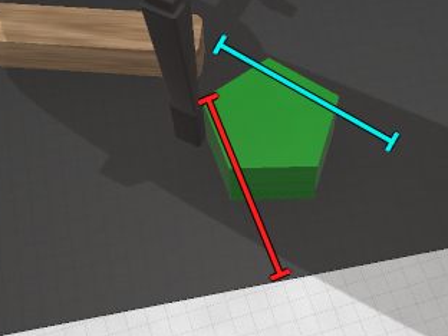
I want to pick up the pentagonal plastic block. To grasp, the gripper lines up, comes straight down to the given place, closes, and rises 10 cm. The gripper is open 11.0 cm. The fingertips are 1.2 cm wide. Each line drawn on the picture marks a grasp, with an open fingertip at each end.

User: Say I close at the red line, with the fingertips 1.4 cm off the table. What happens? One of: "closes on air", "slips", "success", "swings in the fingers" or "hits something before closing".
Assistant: success
